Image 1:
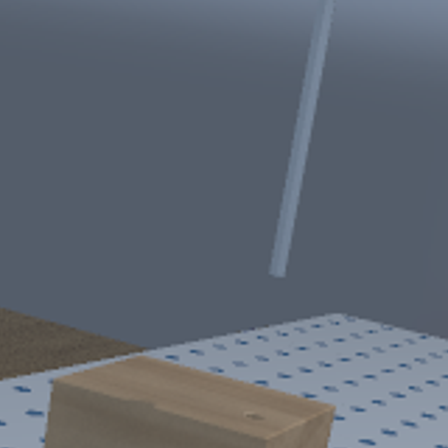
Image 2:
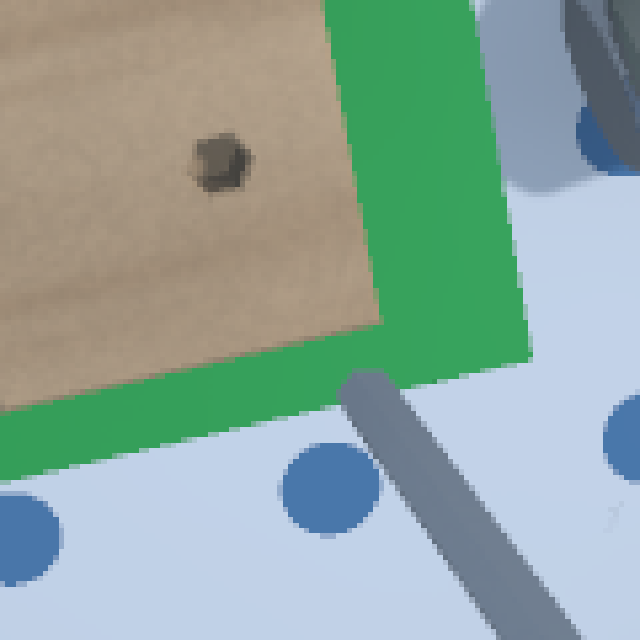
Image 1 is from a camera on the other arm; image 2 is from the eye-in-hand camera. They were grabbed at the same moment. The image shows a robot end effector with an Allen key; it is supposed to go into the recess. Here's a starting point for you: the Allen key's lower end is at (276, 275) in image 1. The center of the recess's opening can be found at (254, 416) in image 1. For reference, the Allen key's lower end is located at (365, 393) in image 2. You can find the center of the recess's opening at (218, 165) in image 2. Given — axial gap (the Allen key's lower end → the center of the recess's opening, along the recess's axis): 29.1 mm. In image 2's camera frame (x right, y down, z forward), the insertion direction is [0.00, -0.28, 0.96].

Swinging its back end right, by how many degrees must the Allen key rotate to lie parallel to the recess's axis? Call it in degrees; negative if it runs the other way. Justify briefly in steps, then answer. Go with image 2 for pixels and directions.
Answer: Tip at (365, 393)
20 mm back along its center line: (475, 547)
If it were straight, that would be at (468, 529)
The difference has a component of 9.0 px right
At about 21.33 px/mm, that's 9.0 / 21.33 = 0.4 mm
Its back end leans asin(0.4 / 20) = 1° that way, so its tip points left
Final answer: -1
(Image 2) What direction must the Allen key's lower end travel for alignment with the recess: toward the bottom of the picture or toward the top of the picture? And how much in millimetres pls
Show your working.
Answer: Tip at (365, 393), recess at (218, 165)
Gap along the axis ≈ 29.1 mm
Pushed straight in, it lands at (253, 246)
Its miss has a component of 80.7 px toward the bottom of the picture
Scale that way ≈ 15.46 px/mm
Offset = 80.7 / 15.46 = 5.2 mm
Final answer: up, 5.2 mm
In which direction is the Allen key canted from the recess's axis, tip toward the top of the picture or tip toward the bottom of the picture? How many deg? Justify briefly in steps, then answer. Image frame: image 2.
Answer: Tip at (365, 393)
20 mm back along its center line: (475, 547)
If it were straight, that would be at (468, 529)
The difference has a component of 18.9 px toward the bottom of the picture
At about 20.02 px/mm, that's 18.9 / 20.02 = 0.9 mm
Its back end leans asin(0.9 / 20) = 3° that way, so its tip points toward the top of the picture
Final answer: up, 3 degrees
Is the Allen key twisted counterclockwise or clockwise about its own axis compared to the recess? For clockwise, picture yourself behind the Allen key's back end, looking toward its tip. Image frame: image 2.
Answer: clockwise
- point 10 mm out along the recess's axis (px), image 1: (263, 367)
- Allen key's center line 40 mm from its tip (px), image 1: (317, 53)
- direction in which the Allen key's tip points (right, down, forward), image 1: [-0.12, 0.91, 0.39]
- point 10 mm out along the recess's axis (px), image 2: (251, 207)
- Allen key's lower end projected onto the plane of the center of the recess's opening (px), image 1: (248, 422)
